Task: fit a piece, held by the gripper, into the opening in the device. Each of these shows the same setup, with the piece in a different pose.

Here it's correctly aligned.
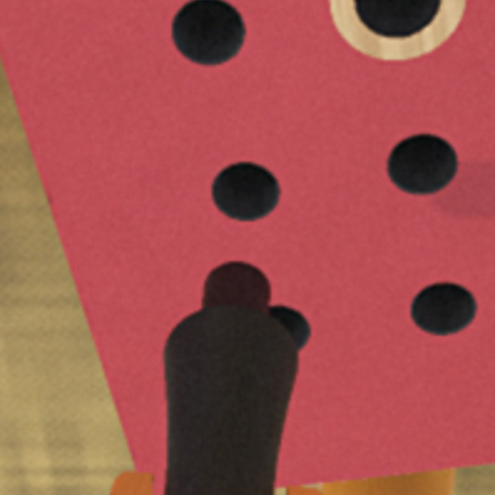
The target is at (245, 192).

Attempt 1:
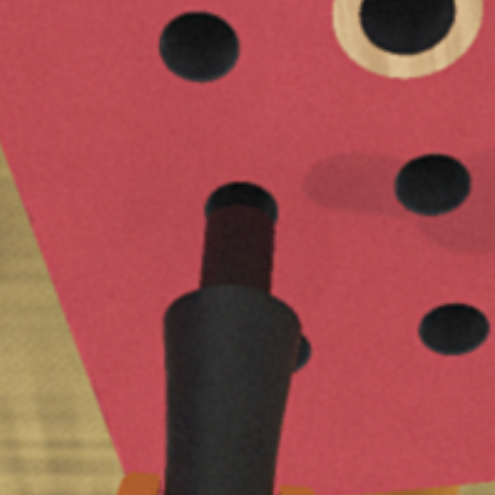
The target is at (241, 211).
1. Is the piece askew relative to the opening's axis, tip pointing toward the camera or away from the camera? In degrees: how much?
13 deg toward
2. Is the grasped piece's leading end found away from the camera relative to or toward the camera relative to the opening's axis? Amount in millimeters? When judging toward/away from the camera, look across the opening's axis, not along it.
4.9 mm toward
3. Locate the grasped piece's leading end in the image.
(240, 227)
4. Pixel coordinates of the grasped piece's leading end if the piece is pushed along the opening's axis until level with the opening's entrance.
(244, 181)
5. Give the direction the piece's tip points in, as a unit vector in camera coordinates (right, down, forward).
[0.08, -0.86, 0.51]
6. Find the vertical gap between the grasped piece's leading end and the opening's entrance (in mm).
9.4

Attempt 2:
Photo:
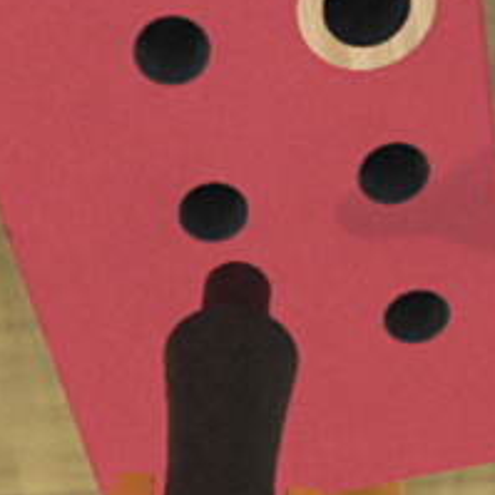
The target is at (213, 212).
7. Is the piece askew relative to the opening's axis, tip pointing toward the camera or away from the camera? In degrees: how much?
1 deg away
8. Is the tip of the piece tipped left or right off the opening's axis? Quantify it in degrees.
7 deg right
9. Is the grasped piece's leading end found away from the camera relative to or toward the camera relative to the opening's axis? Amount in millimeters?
1.8 mm away
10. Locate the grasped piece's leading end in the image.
(237, 287)
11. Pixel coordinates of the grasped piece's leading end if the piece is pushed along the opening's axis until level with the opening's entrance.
(229, 222)
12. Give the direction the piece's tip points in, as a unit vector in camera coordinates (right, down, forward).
[0.08, -0.66, 0.75]
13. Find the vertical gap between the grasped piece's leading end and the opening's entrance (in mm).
15.1

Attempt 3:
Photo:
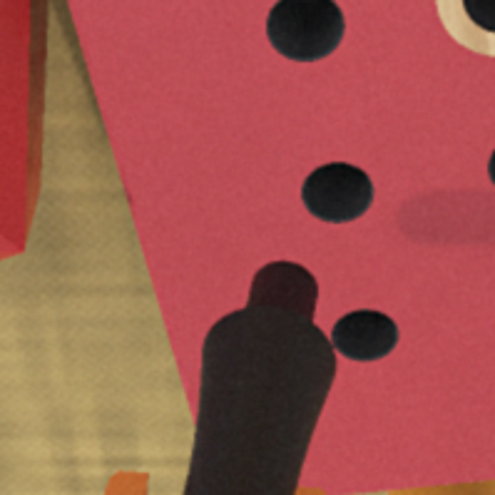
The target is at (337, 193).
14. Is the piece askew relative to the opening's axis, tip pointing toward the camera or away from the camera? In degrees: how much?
1 deg away
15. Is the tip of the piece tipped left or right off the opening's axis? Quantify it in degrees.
6 deg right
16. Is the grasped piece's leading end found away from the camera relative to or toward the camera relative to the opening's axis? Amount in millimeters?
4.3 mm away
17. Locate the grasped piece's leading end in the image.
(285, 287)
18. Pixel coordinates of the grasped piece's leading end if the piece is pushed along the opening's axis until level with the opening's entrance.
(288, 219)
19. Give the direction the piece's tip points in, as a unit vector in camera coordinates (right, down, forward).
[0.18, -0.67, 0.72]
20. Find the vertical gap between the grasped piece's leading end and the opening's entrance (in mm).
15.2

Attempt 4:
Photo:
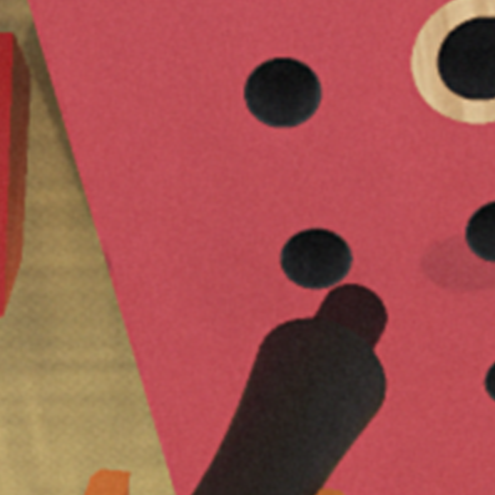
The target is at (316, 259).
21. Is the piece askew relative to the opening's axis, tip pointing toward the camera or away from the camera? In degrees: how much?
2 deg away
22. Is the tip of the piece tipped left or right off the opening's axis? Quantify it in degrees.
17 deg right
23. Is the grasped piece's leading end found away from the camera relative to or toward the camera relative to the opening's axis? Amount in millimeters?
0.9 mm away
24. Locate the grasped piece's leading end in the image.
(355, 311)
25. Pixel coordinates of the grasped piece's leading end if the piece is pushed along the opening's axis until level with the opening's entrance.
(354, 264)
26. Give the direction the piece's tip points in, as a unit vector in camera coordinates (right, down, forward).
[0.36, -0.58, 0.73]
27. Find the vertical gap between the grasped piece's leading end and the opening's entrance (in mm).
11.2

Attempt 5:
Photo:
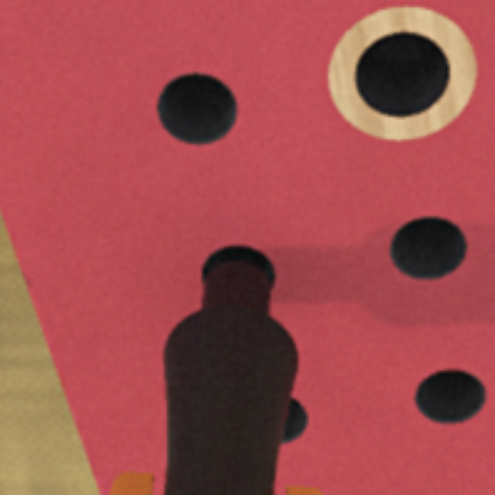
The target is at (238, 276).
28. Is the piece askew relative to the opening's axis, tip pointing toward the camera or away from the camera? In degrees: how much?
0 deg
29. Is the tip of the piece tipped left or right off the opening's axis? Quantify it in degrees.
0 deg
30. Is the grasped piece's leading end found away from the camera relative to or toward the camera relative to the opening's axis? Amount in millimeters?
0.0 mm
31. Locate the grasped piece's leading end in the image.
(237, 287)
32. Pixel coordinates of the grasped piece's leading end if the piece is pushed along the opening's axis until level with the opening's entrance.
(238, 276)
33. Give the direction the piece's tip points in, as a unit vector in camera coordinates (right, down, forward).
[0.08, -0.66, 0.75]
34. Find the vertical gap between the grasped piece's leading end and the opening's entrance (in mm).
2.6

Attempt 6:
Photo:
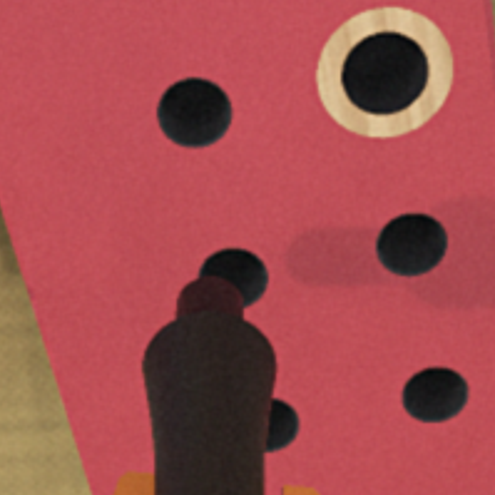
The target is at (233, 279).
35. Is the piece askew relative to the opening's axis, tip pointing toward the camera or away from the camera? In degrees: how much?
2 deg toward
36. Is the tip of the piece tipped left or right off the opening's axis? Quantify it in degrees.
0 deg
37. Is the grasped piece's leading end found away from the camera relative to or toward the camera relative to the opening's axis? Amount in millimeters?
2.6 mm toward
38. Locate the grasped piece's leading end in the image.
(209, 304)
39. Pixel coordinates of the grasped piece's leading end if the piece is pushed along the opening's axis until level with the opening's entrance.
(209, 262)
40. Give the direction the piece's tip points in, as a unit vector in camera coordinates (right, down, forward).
[0.01, -0.60, 0.80]
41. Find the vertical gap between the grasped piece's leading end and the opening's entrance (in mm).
11.5

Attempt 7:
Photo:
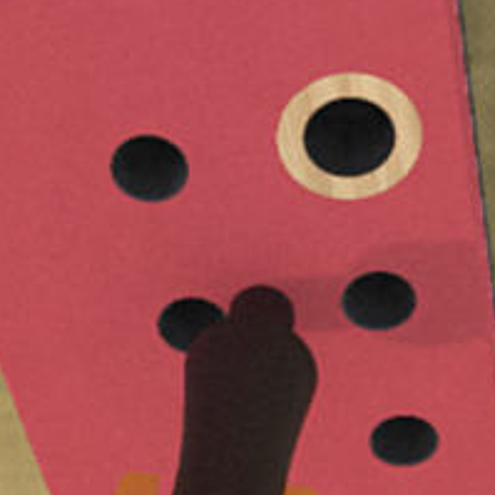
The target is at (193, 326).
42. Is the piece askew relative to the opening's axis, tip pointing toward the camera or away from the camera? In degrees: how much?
7 deg away
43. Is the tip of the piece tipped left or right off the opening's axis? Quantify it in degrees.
4 deg right
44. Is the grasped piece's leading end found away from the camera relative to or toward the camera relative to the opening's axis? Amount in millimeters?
3.9 mm toward
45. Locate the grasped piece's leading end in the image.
(262, 312)
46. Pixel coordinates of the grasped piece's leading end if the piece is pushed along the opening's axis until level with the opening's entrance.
(262, 308)
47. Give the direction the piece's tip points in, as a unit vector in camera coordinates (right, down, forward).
[0.13, -0.57, 0.81]
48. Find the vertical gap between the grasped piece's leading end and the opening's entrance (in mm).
0.9
